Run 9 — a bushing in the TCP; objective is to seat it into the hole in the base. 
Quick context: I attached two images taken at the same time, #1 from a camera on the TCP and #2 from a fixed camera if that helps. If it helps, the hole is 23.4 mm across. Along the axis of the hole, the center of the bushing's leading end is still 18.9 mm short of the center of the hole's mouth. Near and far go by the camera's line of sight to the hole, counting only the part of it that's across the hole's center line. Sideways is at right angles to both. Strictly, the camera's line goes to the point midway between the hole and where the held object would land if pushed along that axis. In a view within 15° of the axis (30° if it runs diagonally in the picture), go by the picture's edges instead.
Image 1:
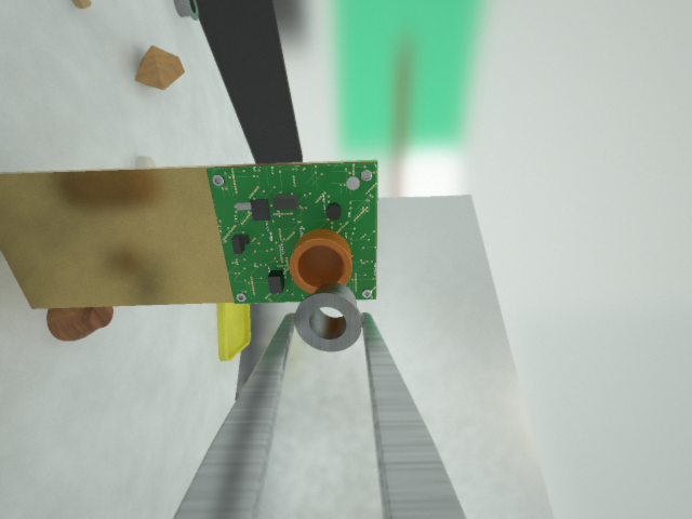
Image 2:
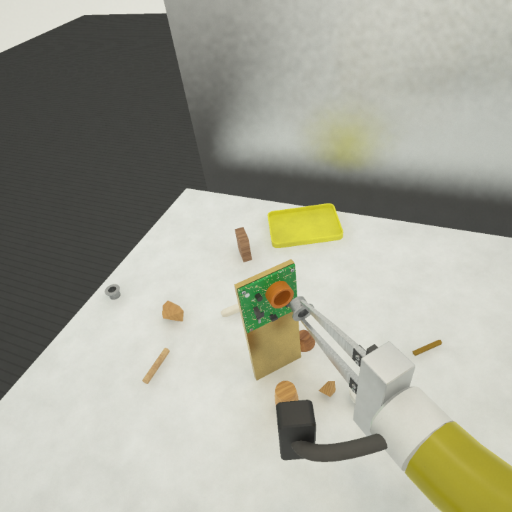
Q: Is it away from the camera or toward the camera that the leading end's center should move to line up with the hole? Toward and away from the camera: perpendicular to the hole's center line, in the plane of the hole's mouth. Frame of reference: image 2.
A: Away

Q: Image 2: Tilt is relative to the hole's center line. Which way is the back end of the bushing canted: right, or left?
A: It's canted left.

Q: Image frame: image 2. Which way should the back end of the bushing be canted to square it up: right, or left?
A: It should be canted right.

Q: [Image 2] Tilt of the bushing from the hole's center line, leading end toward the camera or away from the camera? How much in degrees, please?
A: Toward, 6 degrees
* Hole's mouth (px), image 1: (320, 268)
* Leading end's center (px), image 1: (334, 302)
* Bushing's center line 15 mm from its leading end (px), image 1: (328, 320)
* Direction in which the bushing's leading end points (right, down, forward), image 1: [0.12, -0.37, 0.92]
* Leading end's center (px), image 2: (296, 302)
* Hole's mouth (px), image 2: (282, 298)
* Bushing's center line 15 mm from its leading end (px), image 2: (302, 311)
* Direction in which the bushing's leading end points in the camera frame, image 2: [-0.42, -0.68, 0.60]
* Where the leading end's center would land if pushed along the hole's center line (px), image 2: (288, 291)
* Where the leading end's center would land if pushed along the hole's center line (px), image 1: (335, 283)
